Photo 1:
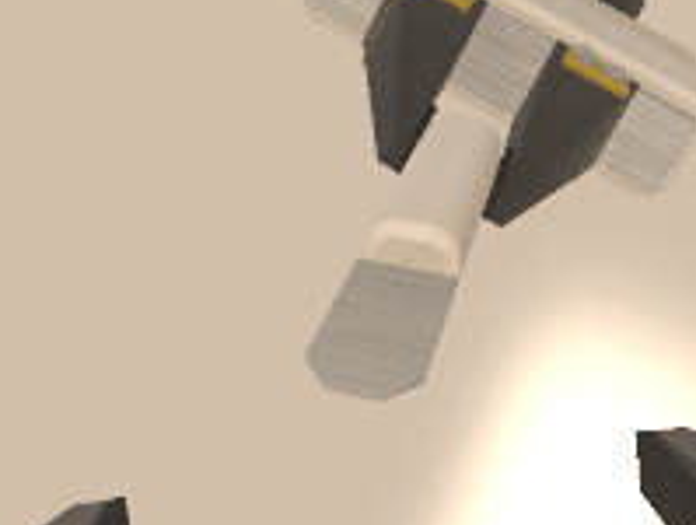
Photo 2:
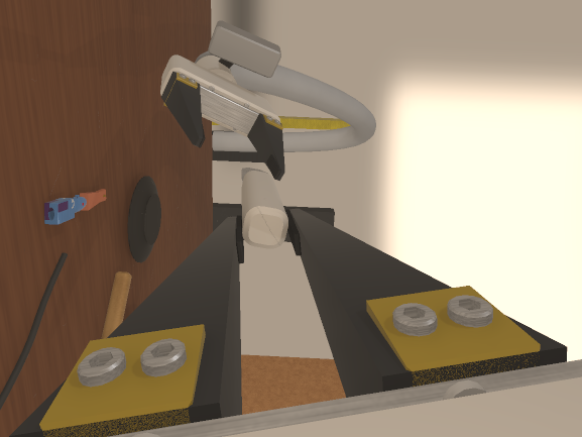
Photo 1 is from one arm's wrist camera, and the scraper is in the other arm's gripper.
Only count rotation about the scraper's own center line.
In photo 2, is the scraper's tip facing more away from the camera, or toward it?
away

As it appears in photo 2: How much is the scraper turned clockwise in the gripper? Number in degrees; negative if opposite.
+18

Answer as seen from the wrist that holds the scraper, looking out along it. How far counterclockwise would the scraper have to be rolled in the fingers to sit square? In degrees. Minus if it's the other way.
+18
